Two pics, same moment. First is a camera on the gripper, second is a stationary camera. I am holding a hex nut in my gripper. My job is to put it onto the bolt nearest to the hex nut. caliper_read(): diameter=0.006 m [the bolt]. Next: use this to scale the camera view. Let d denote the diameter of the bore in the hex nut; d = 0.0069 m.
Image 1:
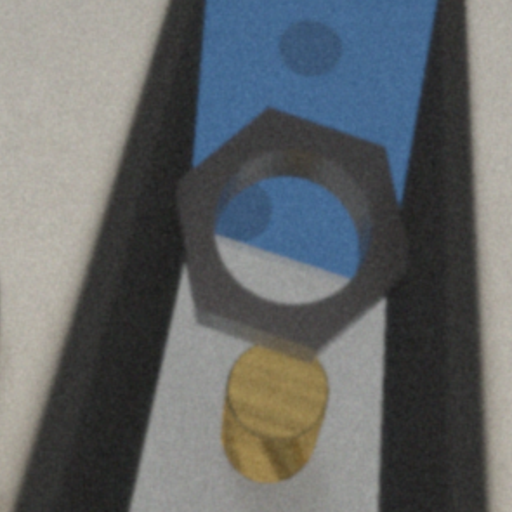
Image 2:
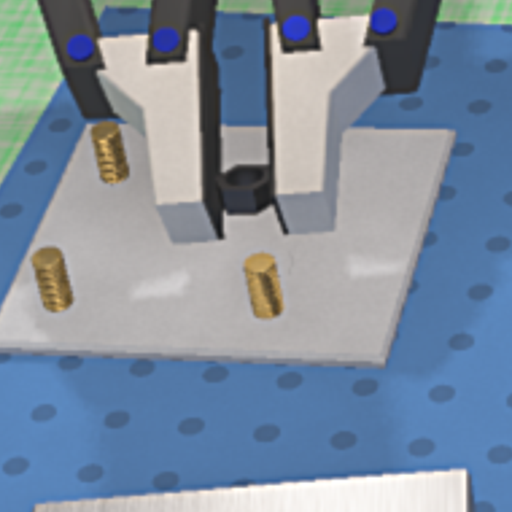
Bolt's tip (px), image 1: [277, 389]
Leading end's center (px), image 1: [285, 247]
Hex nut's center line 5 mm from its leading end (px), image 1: [292, 225]
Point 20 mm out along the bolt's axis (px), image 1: [303, 263]
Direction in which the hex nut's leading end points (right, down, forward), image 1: [-0.04, 0.31, 0.95]
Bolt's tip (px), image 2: [259, 262]
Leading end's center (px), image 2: [249, 202]
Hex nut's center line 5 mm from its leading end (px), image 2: [244, 177]
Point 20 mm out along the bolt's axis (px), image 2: [241, 172]
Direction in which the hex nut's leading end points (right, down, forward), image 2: [0.15, 0.86, 0.49]
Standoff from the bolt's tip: 15.1 mm
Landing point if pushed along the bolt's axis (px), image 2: [262, 270]
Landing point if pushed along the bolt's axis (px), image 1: [269, 344]
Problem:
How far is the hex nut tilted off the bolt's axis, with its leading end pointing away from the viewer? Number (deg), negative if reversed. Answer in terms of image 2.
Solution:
-10
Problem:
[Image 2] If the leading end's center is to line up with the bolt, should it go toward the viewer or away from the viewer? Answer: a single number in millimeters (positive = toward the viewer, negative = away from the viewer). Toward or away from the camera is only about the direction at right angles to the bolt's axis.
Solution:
-2.6
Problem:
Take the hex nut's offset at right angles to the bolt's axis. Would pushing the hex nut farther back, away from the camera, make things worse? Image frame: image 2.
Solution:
No
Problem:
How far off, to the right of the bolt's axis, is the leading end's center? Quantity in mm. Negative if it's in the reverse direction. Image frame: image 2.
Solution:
0.4
